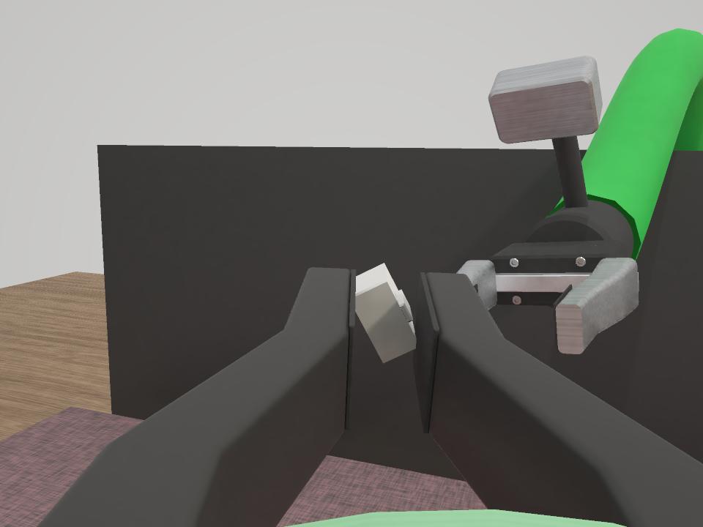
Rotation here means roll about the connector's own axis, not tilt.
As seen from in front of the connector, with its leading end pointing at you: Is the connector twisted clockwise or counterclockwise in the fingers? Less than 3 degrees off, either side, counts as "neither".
Clockwise
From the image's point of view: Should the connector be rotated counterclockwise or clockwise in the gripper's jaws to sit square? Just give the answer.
Clockwise
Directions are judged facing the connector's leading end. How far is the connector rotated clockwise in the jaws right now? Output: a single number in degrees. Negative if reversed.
29.3
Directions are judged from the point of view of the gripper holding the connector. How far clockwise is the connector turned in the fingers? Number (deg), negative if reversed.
-29.3
